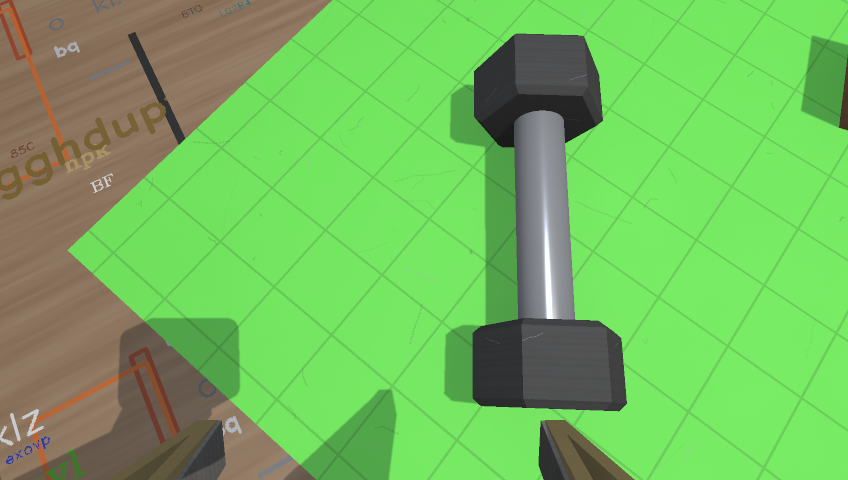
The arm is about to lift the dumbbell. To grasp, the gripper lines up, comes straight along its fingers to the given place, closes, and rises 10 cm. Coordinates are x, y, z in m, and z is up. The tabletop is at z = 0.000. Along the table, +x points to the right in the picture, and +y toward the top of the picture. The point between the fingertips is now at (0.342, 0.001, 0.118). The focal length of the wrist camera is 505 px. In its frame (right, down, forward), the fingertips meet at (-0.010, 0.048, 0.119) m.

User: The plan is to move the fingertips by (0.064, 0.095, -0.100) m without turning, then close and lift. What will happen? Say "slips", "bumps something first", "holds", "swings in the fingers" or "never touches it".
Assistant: holds
